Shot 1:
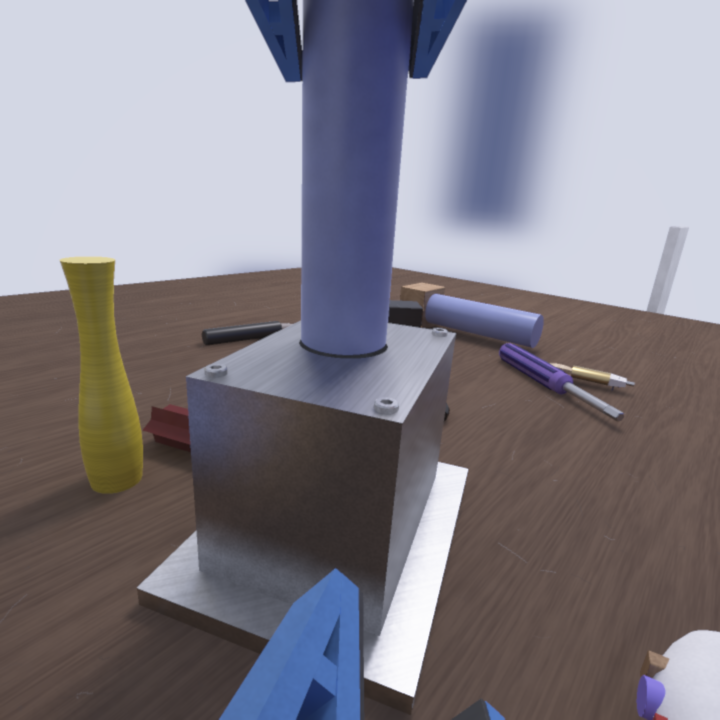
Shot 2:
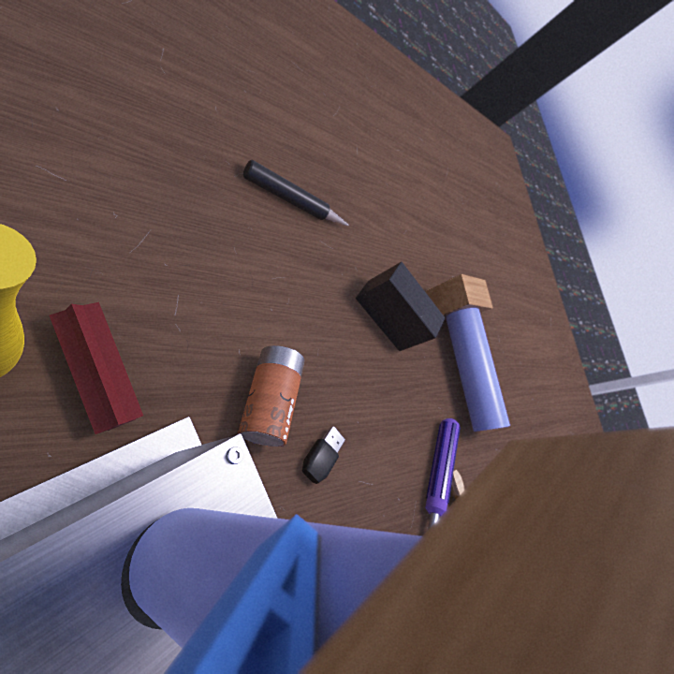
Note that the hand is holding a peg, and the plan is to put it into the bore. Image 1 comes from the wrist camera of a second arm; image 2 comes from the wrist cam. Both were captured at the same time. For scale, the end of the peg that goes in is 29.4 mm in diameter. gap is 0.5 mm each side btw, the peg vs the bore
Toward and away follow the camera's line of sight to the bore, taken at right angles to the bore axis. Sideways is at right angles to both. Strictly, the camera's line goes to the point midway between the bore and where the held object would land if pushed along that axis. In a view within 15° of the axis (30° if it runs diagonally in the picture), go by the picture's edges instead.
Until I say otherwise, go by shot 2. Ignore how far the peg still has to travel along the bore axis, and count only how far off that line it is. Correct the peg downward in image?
Yes
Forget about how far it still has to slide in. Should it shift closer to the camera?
Yes
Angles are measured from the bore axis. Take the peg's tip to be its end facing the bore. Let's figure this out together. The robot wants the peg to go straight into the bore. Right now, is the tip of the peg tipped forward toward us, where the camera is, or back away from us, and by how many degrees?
Back away from us, 2 degrees.
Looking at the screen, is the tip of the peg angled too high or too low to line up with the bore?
Too high
